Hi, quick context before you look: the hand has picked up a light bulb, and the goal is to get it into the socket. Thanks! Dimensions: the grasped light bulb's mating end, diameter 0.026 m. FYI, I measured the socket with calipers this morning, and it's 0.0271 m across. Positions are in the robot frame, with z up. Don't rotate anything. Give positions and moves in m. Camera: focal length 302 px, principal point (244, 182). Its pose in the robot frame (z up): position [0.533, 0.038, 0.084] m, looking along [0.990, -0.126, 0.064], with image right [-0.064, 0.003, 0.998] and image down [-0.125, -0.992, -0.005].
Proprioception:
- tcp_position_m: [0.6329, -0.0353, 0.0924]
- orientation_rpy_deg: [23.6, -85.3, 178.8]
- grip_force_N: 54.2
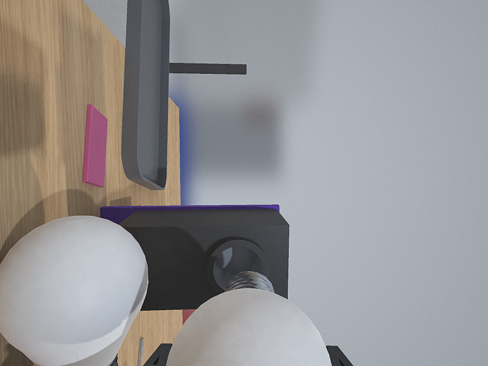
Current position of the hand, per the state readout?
[0.6329, -0.0353, 0.0924]

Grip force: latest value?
54.2 N
